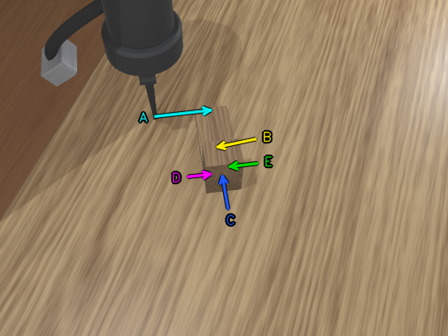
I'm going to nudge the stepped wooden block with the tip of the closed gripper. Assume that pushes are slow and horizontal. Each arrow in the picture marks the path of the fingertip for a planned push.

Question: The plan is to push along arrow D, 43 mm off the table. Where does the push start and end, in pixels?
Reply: From [188, 176] to [210, 174]

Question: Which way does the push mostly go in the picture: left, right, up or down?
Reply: right

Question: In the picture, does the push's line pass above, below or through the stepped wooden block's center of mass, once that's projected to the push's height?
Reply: Below it

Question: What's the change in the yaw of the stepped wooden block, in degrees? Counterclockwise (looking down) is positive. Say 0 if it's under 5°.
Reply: 6
